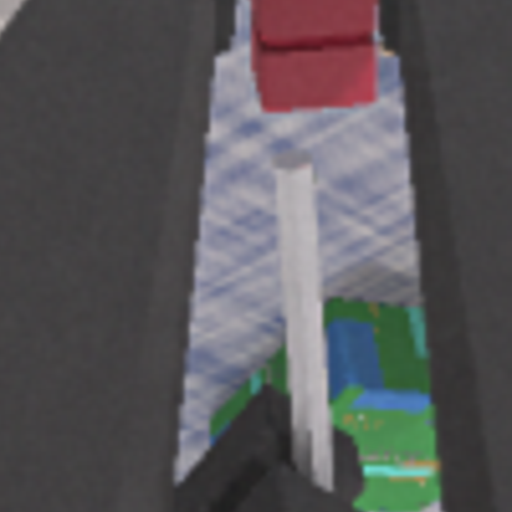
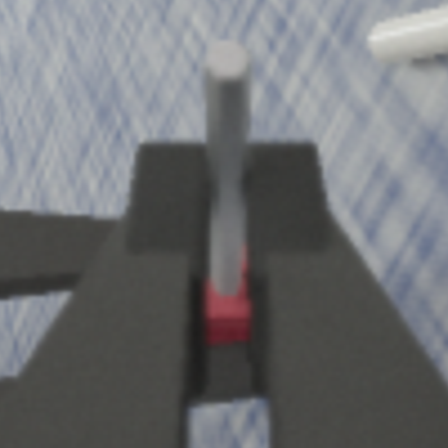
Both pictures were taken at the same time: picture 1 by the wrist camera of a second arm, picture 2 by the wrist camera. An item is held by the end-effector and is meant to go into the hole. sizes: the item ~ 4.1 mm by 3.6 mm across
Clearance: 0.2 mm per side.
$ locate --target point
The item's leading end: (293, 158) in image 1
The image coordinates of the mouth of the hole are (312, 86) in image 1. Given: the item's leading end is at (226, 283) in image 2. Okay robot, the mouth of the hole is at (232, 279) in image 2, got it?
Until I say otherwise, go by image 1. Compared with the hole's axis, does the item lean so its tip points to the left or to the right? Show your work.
Tip at (293, 158)
30 mm back along its center line: (312, 430)
If it were straight, that would be at (300, 433)
The difference has a component of 12.0 px to the right
At about 10.04 px/mm, that's 12.0 / 10.04 = 1.2 mm
Its tail end leans asin(1.2 / 30) = 2° that way, so its tip points to the left
Answer: left

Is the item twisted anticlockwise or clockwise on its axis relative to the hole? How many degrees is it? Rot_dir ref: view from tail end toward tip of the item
Can't tell exactly from this view: probably between 34° clockwise and 2° anticlockwise. A closer look or another angle would help.

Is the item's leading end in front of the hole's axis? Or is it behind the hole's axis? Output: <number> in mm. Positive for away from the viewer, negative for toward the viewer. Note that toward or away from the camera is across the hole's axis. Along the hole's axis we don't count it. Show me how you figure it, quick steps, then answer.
Image 1: tip at (293, 158), hole at (312, 86)
Image 2: tip at (226, 283), hole at (232, 279)
Let g be the gap along the axis, d the offset away from image 1's camera, and s the offset to the right in image 1
s ≈ -2.0 mm
In image 1 it looks 6.7 mm out along the axis: 0.9 g - 0.44 d = 6.7
In image 2 it looks -0.7 mm across the axis (right is positive): 0.99 d - 0.14 s = -0.7
Solving: g = 7.0 mm, d = -1.0 mm
Answer: -1.0

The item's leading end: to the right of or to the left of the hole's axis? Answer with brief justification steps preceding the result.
Tip at (293, 158), hole at (312, 86)
Gap along the axis ≈ 6.9 mm
Pushed straight in, it lands at (291, 91)
Its miss has a component of 20.7 px to the left
Scale that way ≈ 10.63 px/mm
Offset = 20.7 / 10.63 = 1.9 mm
Answer: left
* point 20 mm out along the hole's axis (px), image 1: (316, 275)
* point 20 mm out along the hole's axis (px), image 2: (232, 246)
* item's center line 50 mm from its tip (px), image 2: (227, 157)
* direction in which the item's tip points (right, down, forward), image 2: [0.00, 0.36, 0.93]
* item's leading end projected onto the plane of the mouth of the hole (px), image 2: (227, 294)
